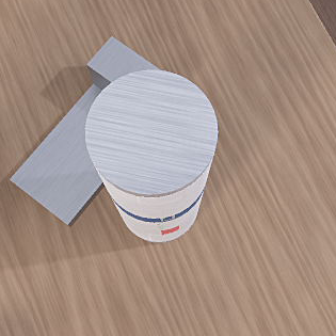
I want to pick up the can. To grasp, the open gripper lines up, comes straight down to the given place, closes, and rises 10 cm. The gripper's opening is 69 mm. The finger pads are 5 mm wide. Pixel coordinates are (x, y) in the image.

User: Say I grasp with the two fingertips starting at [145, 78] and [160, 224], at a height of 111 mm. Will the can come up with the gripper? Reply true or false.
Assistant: true
